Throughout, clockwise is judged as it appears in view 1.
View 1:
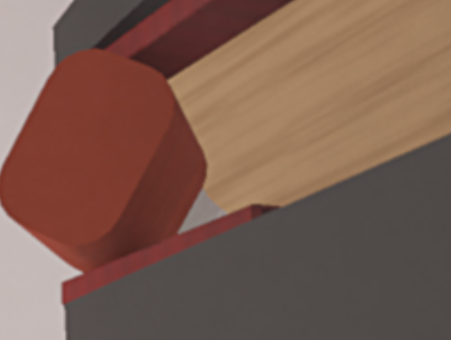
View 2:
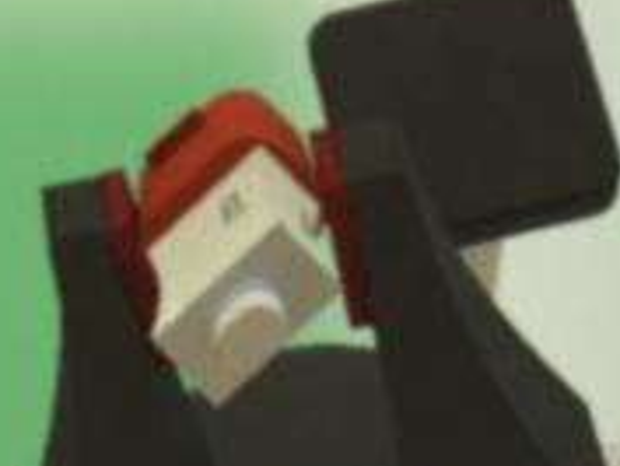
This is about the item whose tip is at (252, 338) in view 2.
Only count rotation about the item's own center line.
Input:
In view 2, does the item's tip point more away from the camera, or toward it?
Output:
toward

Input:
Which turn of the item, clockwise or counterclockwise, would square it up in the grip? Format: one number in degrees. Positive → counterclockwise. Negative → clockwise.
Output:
32

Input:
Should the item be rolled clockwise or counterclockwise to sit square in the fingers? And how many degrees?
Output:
counterclockwise, 32°
